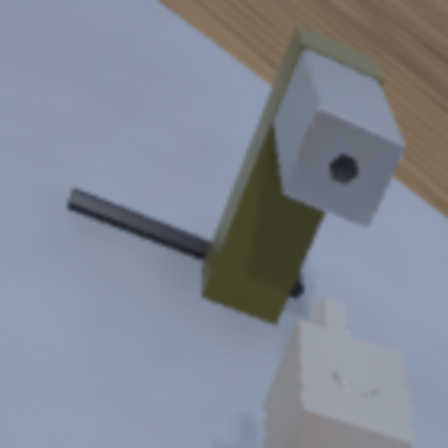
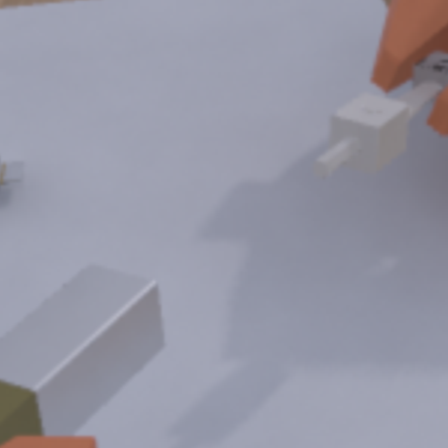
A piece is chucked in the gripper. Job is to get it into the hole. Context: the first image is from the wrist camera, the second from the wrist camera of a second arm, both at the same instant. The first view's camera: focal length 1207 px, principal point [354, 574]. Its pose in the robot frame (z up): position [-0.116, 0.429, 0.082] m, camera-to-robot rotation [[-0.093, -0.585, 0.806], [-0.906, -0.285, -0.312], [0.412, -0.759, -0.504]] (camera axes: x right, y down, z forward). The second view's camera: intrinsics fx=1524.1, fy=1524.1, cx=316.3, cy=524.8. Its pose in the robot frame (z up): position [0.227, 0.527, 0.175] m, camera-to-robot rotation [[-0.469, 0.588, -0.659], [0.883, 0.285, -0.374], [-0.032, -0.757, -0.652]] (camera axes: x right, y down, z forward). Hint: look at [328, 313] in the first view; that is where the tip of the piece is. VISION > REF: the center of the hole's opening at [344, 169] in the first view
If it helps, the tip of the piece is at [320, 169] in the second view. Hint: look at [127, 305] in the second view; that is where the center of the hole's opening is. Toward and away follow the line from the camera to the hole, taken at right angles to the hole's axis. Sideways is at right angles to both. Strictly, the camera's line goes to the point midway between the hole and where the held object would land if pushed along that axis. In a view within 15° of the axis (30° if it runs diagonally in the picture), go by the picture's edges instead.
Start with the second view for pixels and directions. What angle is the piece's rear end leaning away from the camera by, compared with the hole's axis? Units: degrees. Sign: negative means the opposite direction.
3
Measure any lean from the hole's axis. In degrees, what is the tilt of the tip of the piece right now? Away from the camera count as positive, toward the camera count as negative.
-3°
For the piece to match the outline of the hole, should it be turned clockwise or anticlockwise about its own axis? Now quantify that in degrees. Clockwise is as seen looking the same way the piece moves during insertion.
Hard to tell from this view: somewhere between 17° clockwise and 11° anticlockwise. A closer look or another angle would help.
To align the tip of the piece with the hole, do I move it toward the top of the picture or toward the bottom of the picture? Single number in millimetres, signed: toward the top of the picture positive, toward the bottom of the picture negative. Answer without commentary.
5.1
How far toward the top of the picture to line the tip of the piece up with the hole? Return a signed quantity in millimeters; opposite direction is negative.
5.1
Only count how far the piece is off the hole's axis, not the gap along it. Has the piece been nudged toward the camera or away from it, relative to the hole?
Toward it
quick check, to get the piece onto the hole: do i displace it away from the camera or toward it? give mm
away from the camera, 4.8 mm
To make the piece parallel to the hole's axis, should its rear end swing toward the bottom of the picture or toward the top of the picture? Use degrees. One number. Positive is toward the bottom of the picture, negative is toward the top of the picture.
-4
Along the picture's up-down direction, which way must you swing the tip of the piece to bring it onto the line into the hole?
Downward
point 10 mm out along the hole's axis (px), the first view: [350, 193]
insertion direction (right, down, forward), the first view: [-0.09, -0.59, 0.81]
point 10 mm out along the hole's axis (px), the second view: [160, 276]
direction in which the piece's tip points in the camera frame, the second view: [-0.48, 0.52, -0.71]
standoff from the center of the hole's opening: 54.9 mm
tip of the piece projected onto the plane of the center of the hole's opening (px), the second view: [163, 315]
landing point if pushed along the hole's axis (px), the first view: [298, 150]
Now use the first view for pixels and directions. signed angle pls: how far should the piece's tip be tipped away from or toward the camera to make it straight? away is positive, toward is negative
+3°
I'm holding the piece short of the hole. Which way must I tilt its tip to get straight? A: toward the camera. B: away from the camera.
B
